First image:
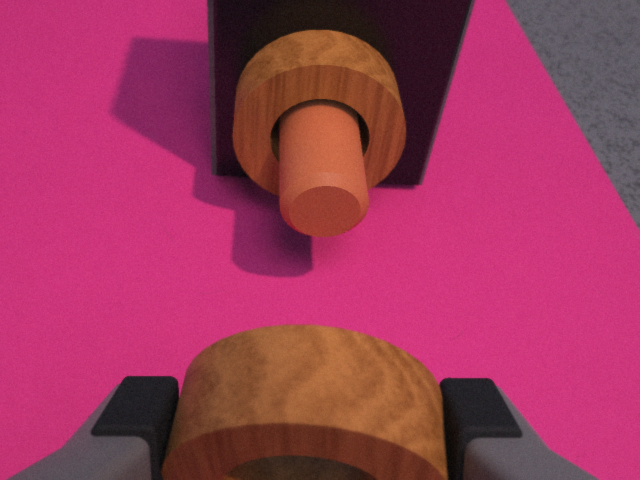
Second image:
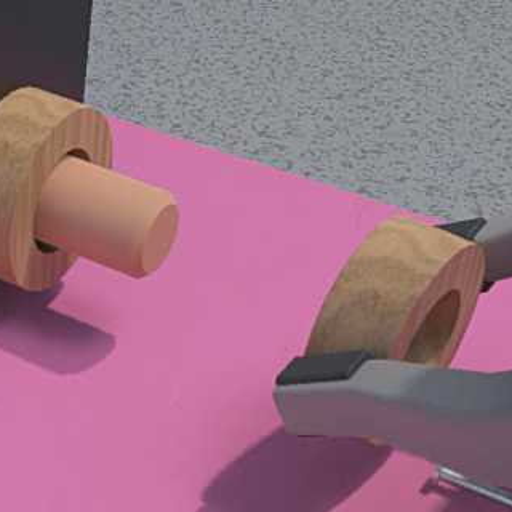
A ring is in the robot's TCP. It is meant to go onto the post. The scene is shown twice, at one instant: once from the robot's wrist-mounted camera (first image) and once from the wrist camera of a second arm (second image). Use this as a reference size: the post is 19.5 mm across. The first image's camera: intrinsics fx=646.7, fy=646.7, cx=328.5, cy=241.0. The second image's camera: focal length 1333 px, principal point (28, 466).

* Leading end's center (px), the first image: (312, 399)
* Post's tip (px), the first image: (324, 212)
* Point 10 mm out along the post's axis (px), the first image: (327, 246)
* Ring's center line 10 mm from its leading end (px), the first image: (307, 458)
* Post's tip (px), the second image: (160, 238)
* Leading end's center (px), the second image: (357, 315)
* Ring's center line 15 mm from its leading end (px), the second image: (426, 346)
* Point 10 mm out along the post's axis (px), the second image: (202, 254)
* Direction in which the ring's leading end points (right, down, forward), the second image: [-0.76, -0.45, 0.46]
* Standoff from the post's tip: 46.6 mm
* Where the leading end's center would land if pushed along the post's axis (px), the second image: (151, 236)
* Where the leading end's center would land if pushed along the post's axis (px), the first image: (304, 202)
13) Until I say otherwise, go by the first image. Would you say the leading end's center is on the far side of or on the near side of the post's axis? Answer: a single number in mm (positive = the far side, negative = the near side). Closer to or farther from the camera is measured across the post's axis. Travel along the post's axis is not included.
-3.3
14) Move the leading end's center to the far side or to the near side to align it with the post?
Far side
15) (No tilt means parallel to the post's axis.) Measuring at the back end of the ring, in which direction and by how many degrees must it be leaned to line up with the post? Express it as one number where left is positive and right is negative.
-6°
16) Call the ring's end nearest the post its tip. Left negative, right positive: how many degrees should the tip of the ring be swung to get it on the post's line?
-6°
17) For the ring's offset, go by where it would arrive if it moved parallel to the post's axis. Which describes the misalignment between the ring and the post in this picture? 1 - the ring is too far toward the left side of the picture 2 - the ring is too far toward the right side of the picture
1
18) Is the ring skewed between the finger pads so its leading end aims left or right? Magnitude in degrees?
Right, 4°
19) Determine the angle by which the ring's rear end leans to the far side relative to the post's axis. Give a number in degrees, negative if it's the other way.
-1
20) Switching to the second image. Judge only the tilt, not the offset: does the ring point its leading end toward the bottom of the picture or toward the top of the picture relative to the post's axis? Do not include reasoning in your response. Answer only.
Up
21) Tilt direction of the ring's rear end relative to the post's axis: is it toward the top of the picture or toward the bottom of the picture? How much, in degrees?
Down, 3°
